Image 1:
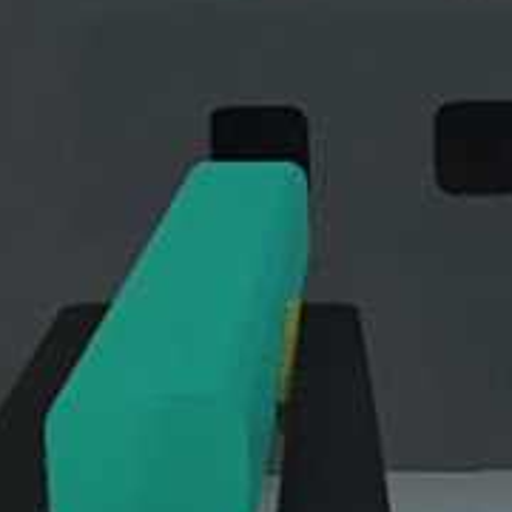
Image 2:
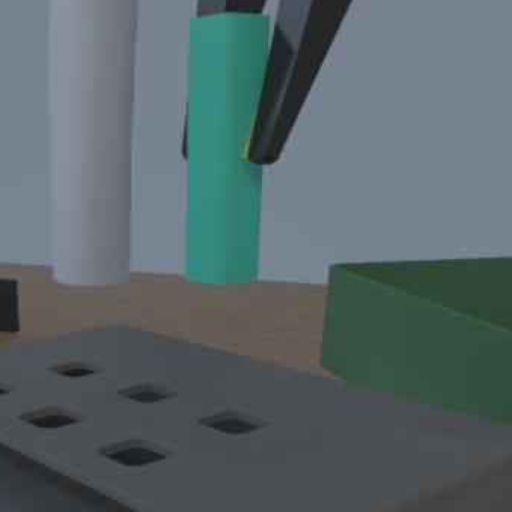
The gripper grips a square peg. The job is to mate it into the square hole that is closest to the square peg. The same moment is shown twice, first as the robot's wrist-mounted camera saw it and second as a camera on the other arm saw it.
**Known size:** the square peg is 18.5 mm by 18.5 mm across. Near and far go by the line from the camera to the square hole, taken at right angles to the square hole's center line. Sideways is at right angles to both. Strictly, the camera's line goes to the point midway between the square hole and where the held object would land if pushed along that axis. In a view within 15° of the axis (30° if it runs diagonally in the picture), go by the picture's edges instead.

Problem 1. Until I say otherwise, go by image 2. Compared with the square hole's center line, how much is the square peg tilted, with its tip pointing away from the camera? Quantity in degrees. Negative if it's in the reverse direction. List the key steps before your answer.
If it were straight, the square peg would be seen about 80° from end-on
It's seen about 81° from end-on
Its rear end leans 81 - 80 = 1° farther from the camera, so its tip points closer to the camera
Answer: -1
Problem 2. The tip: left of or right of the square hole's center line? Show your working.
Tip at (221,278), square hole at (233,421)
Gap along the axis ≈ 48.3 mm
Pushed straight in, it lands at (214,420)
Its miss has a component of 19.3 px left
Scale that way ≈ 2.9 px/mm
Offset = 19.3 / 2.9 = 6.7 mm
Answer: Left
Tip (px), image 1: (248,218)
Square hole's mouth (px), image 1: (258,156)
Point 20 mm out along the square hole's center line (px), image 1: (243,187)
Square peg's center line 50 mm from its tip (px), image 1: (192,368)
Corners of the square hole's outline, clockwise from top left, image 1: (205,108), (307,105), (311,203), (211,205)
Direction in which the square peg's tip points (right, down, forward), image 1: [0.00, -0.18, 0.98]
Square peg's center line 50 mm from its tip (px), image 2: (226,108)
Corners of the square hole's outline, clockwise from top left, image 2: (192,420), (232,408), (275,422), (234,435)
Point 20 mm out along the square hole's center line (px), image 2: (236,365)
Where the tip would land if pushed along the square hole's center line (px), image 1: (285,136)
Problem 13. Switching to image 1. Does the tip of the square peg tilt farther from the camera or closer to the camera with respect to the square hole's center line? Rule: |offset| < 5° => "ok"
ok
